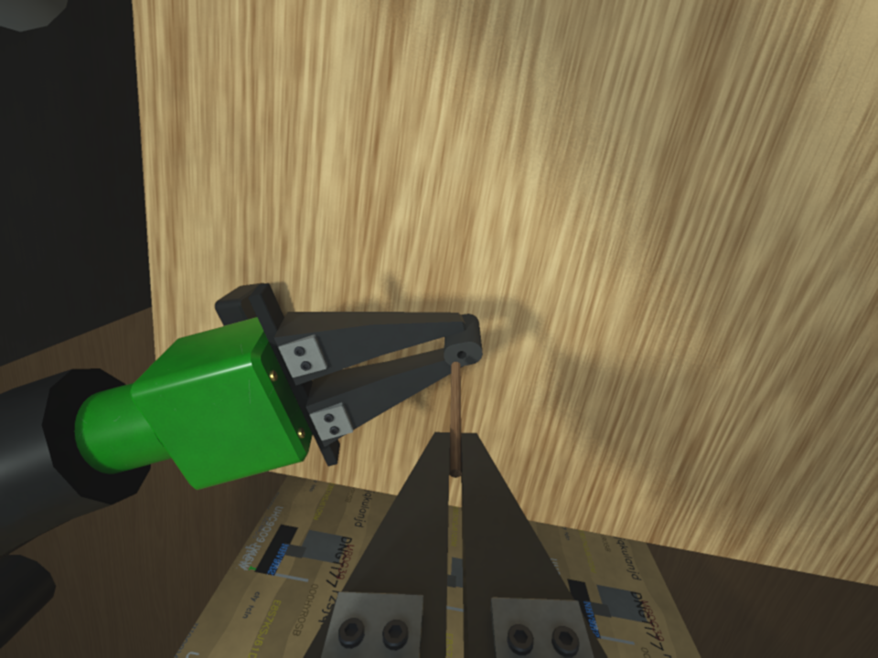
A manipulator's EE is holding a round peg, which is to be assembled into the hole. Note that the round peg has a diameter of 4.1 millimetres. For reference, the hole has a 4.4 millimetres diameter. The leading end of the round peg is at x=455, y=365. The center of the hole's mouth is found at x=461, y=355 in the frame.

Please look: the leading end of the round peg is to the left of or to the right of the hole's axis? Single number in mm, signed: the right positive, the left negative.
-2.8

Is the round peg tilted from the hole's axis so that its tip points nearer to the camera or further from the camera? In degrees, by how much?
4° nearer

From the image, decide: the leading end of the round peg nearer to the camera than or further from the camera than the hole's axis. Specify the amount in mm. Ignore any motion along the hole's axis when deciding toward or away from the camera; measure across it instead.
2.7 mm nearer

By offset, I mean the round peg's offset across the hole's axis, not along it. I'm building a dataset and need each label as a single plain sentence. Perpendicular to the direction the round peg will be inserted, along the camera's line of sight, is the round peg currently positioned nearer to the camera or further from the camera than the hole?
It is positioned nearer to the camera.
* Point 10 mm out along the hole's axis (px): x=462, y=366
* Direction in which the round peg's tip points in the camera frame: [0.04, -0.52, 0.85]
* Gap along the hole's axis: 13.5 mm
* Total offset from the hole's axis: 3.8 mm
